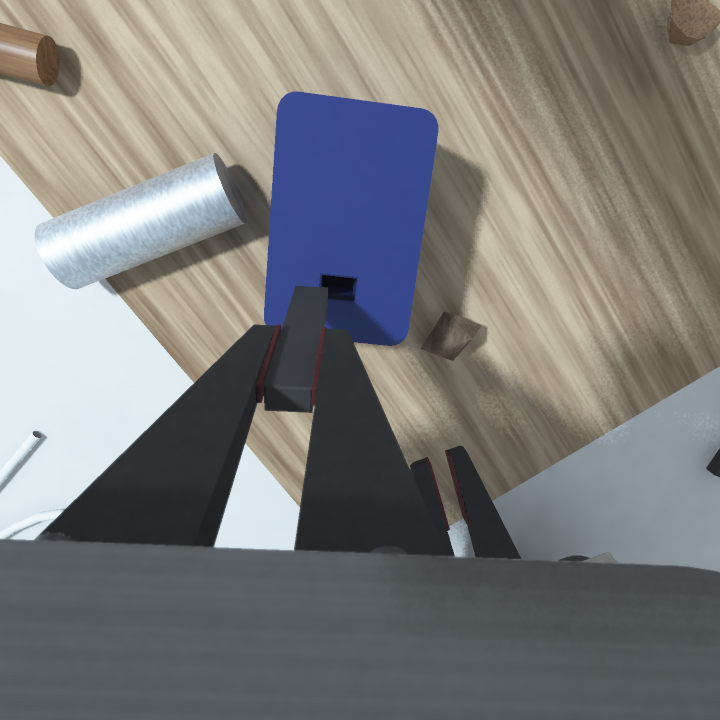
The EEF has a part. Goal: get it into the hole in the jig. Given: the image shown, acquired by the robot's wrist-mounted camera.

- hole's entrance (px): (338, 288)
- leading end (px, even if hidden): (311, 295)
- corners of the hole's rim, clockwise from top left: (321, 275), (357, 279), (354, 302), (319, 298)
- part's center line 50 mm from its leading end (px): (294, 370)
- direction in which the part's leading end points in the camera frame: [0.00, -0.46, 0.89]
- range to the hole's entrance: 17.7 cm

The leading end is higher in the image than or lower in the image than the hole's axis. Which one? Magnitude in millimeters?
lower, 0.7 mm

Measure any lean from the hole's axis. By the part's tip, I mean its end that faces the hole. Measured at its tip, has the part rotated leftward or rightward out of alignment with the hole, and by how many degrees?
Rightward, 2°

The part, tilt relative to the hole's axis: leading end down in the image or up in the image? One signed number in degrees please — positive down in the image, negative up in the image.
-9

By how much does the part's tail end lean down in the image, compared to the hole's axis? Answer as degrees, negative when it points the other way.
+9

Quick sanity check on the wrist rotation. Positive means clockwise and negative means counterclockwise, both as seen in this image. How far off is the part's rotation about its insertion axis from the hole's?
-4°

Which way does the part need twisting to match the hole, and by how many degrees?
Clockwise, 4°
